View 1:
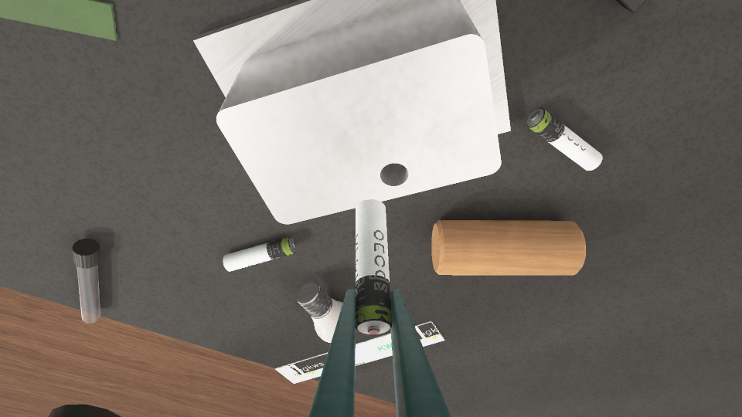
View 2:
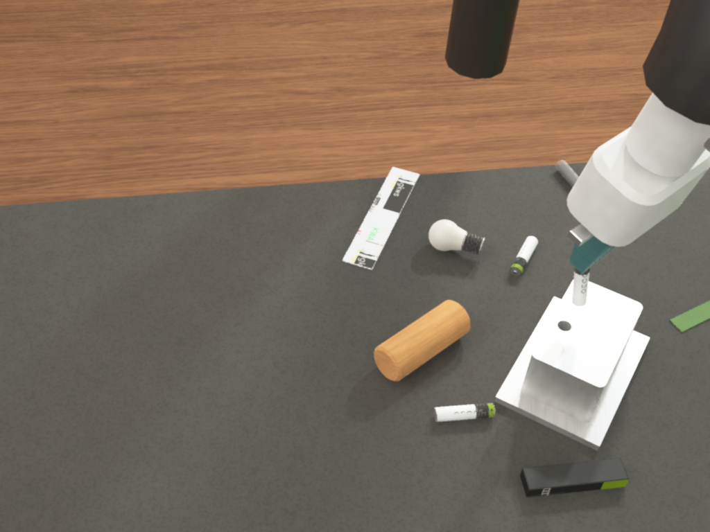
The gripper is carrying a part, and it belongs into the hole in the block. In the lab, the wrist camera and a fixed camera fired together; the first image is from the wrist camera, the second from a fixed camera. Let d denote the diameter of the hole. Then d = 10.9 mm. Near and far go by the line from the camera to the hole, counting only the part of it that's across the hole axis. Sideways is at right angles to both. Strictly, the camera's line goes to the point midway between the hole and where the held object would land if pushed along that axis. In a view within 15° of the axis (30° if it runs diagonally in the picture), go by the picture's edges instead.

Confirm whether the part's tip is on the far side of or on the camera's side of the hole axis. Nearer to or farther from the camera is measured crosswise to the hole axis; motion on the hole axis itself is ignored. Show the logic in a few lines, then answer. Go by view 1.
View 1: tip at [370, 208], hole at [394, 174]
View 2: tip at [579, 302], hole at [564, 325]
Let g be the gap along the axis, d the offset away from view 1's camera, and s the offset to the right in view 1
s ≈ -9.4 mm
In view 1 it looks 10.7 mm out along the axis: 0.59 g + 0.8 d + 0.04 s = 10.7
In view 2 it looks 4.6 mm across the axis (right is positive): -0.93 d - 0.36 s = 4.6
Solving: g = 20.5 mm, d = -1.3 mm
=> camera's side
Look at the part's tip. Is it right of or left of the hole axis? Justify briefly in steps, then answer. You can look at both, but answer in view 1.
Tip at [370, 208], hole at [394, 174]
Gap along the axis ≈ 20.2 mm
Pushed straight in, it lands at [369, 173]
Its miss has a component of 24.4 px left
Scale that way ≈ 2.6 px/mm
Offset = 24.4 / 2.6 = 9.4 mm
=> left
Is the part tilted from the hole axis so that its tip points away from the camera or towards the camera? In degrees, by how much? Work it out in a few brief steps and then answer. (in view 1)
Tip at [370, 208]
30 mm back along its center line: [372, 284]
If it were straight, that would be at [372, 273]
The difference has a component of 12.4 px away from the camera
At about 2.17 px/mm, that's 12.4 / 2.17 = 5.7 mm
Its rear end leans asin(5.7 / 30) = 11° that way, so its tip points towards the camera
=> towards, 11 deg
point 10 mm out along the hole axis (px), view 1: [395, 191]
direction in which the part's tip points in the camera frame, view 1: [-0.02, -0.78, 0.62]
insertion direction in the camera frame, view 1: [-0.02, -0.65, 0.76]
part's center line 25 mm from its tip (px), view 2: [581, 276]
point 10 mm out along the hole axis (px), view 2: [567, 317]
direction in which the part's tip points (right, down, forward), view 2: [0.09, 0.78, 0.62]
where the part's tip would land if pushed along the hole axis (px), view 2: [573, 320]
